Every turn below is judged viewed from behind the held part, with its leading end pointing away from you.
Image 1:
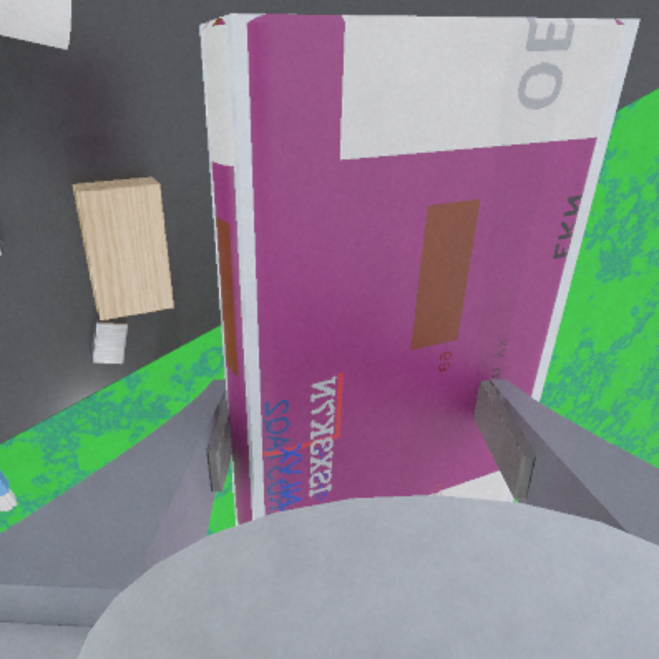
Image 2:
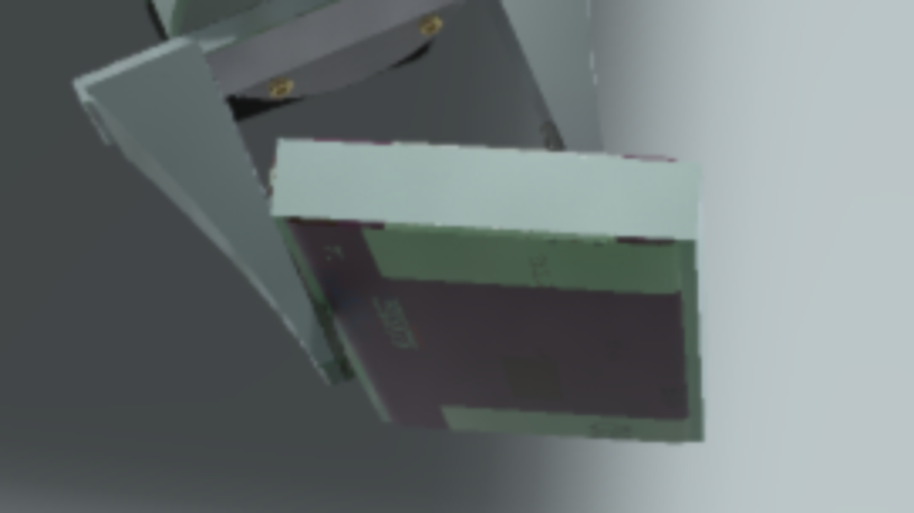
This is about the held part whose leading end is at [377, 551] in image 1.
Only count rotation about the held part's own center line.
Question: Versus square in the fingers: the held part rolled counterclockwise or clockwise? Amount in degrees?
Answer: 28° counterclockwise
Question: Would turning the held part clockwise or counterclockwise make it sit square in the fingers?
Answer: clockwise
